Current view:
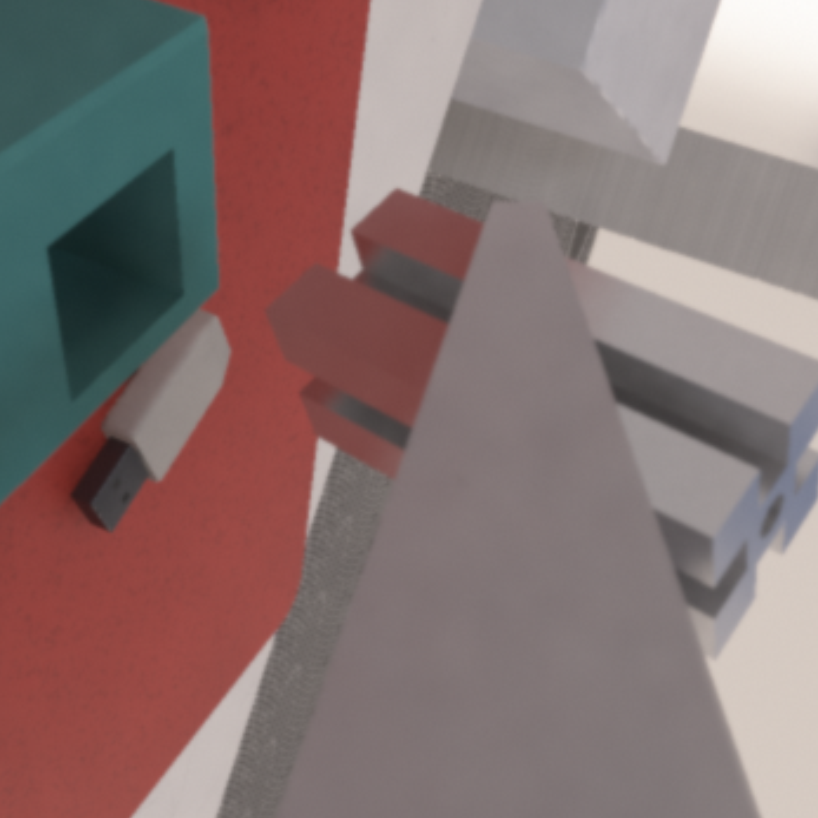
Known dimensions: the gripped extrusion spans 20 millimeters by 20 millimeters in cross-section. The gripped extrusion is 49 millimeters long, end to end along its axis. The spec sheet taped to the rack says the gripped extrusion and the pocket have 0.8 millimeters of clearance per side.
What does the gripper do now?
Swing the gripped extrusion's tail end 5° toward the top of the picture and 16° away from the viewer, pivoting on its tip. Turn it 13° clockwise, as seen from its tail end. Move the gripped extrusion 5 mm toward the bottom of the picture. Then slide it straight in.
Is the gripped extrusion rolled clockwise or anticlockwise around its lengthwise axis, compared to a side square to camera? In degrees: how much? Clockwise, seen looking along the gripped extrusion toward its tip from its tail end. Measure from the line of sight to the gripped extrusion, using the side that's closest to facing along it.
31° clockwise
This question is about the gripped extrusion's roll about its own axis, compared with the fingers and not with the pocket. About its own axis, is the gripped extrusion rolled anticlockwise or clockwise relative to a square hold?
anticlockwise
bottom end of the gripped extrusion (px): (355, 313)
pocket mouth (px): (122, 274)
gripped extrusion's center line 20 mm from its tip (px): (505, 386)
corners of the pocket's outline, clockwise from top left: (46, 247), (173, 146), (183, 295), (71, 403)
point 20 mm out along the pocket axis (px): (282, 333)
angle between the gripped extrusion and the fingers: 53°
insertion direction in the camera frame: [-0.92, -0.33, 0.21]
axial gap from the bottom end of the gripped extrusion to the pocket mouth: 27 mm
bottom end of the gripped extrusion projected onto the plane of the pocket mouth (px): (138, 234)
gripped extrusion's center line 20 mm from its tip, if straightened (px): (529, 377)
